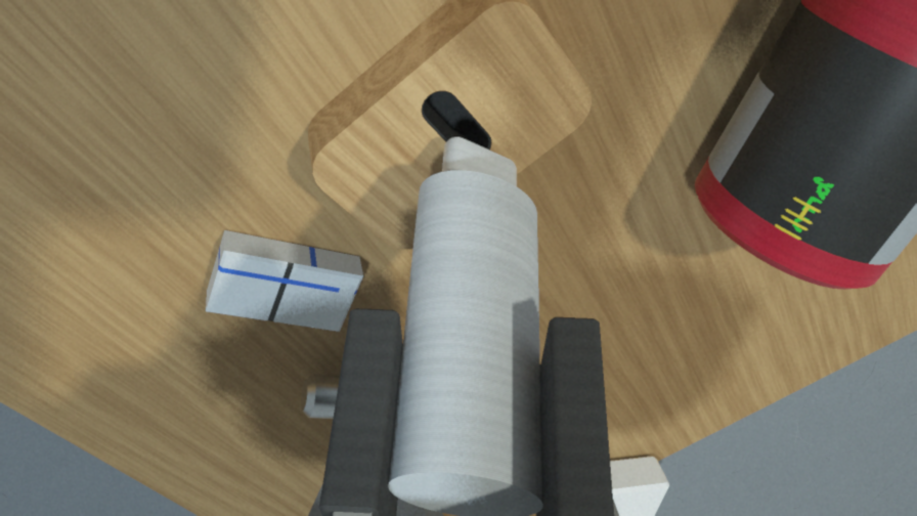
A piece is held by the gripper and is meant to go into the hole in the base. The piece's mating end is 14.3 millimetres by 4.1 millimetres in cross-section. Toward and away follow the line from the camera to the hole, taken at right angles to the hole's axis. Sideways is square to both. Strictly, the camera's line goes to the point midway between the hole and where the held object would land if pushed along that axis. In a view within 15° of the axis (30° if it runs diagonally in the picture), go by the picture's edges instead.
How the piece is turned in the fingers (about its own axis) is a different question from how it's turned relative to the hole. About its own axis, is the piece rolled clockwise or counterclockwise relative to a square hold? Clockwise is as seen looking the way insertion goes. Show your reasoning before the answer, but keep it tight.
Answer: Across its leading end, its midline runs from [448, 141] to [512, 169]
Square in the fingers, that would run from [443, 154] to [518, 156]
So it's rolled about 29° clockwise
=> clockwise

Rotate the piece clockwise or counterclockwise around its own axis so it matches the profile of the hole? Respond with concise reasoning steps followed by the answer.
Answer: Across its leading end, its midline runs from [448, 141] to [512, 169]
Matched to the hole, that would run from [458, 132] to [501, 176]
So it's rolled about 25° counterclockwise
=> clockwise

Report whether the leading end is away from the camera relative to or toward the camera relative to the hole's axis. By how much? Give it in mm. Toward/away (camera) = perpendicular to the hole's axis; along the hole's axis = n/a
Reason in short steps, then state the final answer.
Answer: Leading end at [480, 155], hole at [457, 127]
Gap along the axis ≈ 5.6 mm
Pushed straight in, it lands at [473, 140]
Its miss has a component of 18.5 px away from the camera
Scale that way ≈ 4.66 px/mm
Offset = 18.5 / 4.66 = 4.0 mm
=> away, 4.0 mm

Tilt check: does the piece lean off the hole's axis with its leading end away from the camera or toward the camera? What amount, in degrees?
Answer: toward, 8 degrees

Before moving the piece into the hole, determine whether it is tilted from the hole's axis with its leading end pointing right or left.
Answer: right

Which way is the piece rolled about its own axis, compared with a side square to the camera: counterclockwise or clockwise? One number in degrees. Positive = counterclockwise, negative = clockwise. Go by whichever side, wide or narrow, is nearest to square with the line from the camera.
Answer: -29
